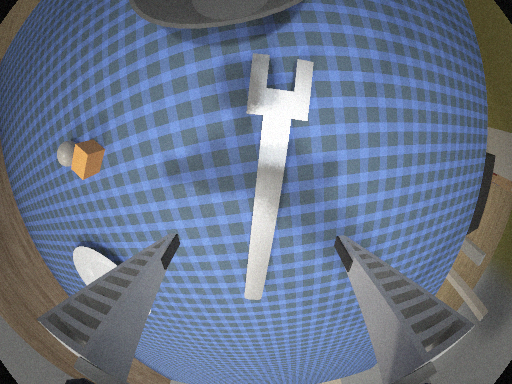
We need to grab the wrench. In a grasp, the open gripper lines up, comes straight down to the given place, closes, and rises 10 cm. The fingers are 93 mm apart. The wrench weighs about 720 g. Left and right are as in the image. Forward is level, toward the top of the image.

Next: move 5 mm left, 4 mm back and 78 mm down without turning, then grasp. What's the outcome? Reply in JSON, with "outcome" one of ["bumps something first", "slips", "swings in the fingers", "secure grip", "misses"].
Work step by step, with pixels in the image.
Open fingertips: (203, 195) and (300, 196)
Their height above the table: 4 mm
Way in: clear.
The fingers overlap it by 9 mm from their tips.
Width at the pads: 23 mm
Once gripped, the pads press on it about 5° from head-on.
Weight: about 720 g
Center of mass: (267, 195), 2 mm horizontally from the middle of where it's gripped
The pads can hold that.
Answer: {"outcome": "secure grip"}
